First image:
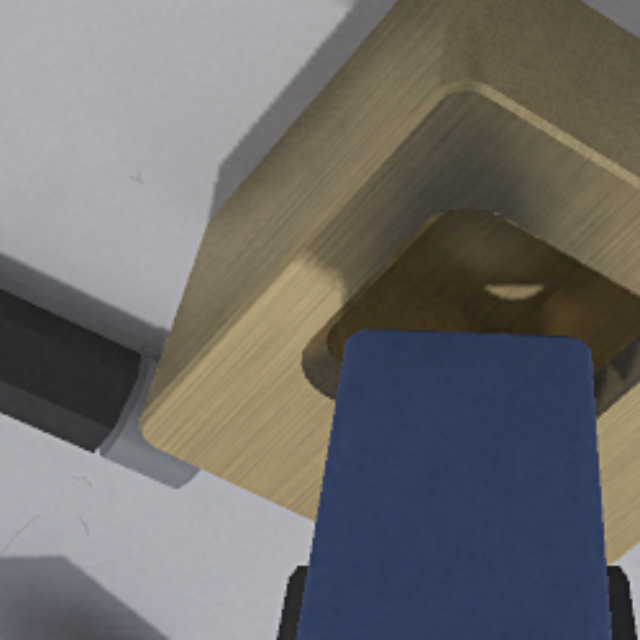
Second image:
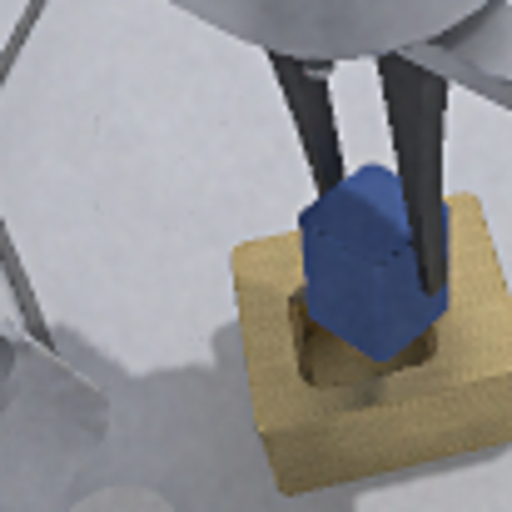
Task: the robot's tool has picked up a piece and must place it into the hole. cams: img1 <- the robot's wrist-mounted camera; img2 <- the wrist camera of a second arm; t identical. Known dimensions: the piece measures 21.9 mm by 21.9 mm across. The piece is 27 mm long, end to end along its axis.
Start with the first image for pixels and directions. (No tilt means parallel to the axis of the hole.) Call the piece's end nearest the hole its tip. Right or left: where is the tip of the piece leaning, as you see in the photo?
right
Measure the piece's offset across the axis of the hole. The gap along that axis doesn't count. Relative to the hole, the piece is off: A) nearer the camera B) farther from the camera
B
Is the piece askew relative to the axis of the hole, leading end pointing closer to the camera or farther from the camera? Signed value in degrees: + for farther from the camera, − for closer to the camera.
-6
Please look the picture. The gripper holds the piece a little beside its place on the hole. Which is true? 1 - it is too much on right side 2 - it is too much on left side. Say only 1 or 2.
2
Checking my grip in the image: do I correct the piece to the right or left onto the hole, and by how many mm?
Right, 1.7 mm
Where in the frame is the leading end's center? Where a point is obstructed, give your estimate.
[468, 399]
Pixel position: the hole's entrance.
[486, 351]
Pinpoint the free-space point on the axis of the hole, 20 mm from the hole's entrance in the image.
[487, 635]
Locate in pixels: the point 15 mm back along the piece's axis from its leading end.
[459, 620]
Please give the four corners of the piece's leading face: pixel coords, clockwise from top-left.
[349, 327], [587, 336], [576, 464], [363, 456]
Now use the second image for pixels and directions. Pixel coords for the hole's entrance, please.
[361, 323]
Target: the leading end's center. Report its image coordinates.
[379, 309]
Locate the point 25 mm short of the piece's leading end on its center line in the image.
[375, 219]
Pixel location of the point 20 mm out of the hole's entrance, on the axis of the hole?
[346, 257]
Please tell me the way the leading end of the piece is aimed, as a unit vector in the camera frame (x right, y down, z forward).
[-0.02, 0.73, 0.68]
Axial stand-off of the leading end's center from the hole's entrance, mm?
1.6 mm
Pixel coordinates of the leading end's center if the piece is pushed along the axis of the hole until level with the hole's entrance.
[380, 314]
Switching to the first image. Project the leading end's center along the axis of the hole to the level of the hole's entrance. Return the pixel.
[469, 381]
